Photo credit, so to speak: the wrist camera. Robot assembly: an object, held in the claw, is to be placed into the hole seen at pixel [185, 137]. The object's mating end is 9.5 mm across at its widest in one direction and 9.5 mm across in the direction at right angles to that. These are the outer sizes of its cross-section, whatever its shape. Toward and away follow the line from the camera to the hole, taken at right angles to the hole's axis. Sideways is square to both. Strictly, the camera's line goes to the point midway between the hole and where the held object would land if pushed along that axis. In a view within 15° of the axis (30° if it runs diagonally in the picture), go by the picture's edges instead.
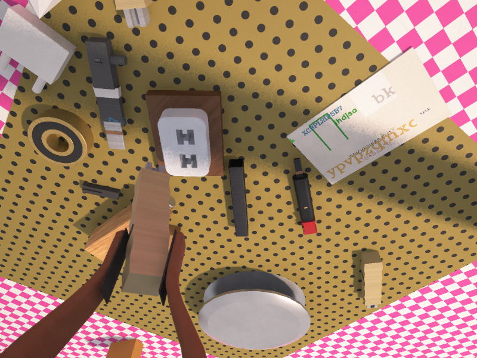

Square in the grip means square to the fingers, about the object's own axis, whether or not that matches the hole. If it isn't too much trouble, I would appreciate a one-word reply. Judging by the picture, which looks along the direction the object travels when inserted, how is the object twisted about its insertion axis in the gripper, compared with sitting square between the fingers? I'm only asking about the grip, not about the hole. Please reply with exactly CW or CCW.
CW

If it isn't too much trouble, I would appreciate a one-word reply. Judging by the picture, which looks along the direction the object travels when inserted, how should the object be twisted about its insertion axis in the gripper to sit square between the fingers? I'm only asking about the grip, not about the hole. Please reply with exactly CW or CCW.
CCW

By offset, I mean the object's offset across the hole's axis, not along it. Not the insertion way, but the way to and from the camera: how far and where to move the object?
7.1 mm closer to the camera

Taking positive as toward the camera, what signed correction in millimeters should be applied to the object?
+7.1 mm

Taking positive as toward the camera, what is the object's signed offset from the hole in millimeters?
-7.1 mm

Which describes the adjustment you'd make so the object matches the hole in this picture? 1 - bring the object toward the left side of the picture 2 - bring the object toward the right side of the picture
2

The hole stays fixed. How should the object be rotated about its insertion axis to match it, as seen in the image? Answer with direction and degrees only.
counterclockwise 26 degrees

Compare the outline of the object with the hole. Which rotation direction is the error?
Clockwise

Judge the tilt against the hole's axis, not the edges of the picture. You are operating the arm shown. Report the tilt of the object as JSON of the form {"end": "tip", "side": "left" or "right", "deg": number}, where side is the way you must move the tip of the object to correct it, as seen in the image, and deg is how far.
{"end": "tip", "side": "right", "deg": 10}

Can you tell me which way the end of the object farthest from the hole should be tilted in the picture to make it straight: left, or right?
Left

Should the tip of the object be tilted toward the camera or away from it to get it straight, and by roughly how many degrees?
Toward the camera, 5°
